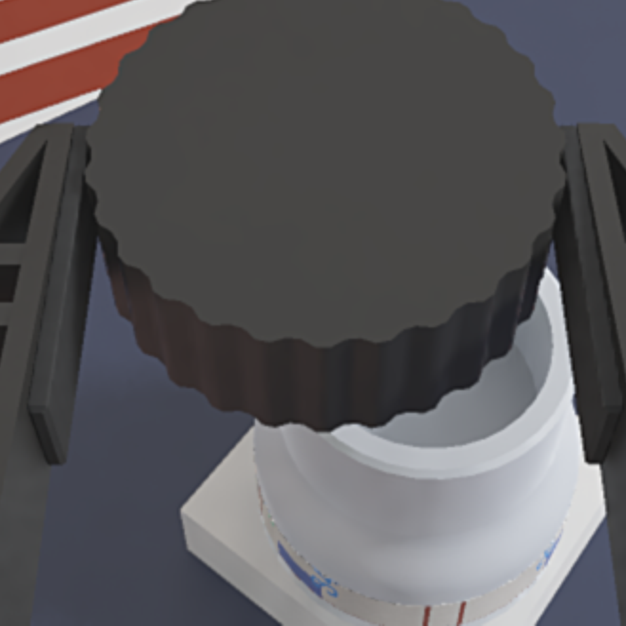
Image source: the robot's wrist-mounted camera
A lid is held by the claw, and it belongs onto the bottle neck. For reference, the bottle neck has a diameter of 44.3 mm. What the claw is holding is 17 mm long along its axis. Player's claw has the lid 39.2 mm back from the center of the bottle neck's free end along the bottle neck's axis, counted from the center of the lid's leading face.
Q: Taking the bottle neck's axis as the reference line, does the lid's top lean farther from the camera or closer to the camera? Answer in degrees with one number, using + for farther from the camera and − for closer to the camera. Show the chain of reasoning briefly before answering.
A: Leading end at (325, 229)
10 mm back along its center line: (325, 177)
If it were straight, that would be at (325, 176)
The difference has a component of 0.7 px closer to the camera
At about 7.09 px/mm, that's 0.7 / 7.09 = 0.1 mm
Its top leans asin(0.1 / 10) = 1° that way, so its leading end points farther from the camera
Answer: -1

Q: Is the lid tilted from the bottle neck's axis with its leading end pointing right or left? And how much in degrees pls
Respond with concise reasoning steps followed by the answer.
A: Leading end at (325, 229)
10 mm back along its center line: (325, 177)
If it were straight, that would be at (325, 176)
The difference has a component of 0.1 px right
At about 8.97 px/mm, that's 0.1 / 8.97 = 0.0 mm
Its top leans asin(0.0 / 10) = 0° that way
Answer: 0°

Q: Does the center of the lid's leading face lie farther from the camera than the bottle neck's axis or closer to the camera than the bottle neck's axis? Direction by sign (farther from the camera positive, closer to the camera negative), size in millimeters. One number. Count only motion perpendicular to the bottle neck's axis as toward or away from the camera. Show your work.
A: Leading end at (325, 229), bottle neck at (427, 331)
Gap along the axis ≈ 39.2 mm
Pushed straight on, it lands at (325, 395)
Its miss has a component of 70.4 px closer to the camera
Scale that way ≈ 6.22 px/mm
Offset = 70.4 / 6.22 = 11.3 mm
Answer: -11.3

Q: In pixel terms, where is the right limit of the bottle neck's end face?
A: (574, 341)

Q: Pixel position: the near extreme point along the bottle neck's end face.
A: (423, 469)

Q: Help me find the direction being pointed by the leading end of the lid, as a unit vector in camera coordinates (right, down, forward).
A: [0.00, 0.67, 0.74]

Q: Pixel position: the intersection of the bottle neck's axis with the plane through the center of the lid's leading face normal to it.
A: (445, 161)

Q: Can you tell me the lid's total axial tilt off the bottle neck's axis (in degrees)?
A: 1°
